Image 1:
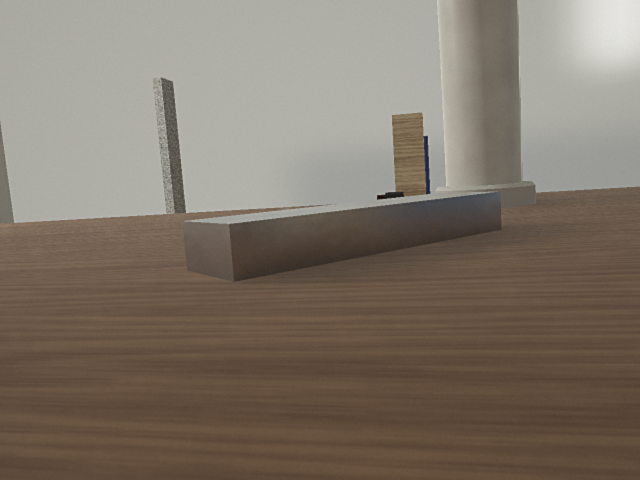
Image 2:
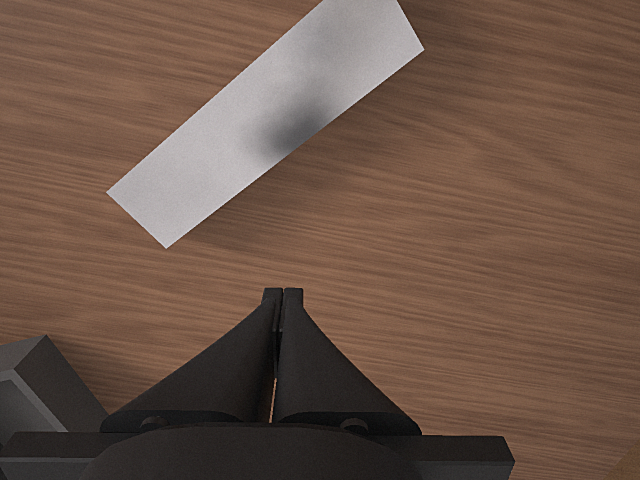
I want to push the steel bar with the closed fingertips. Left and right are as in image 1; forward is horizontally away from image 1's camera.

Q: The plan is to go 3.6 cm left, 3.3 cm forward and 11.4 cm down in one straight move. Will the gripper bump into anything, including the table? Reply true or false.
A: true
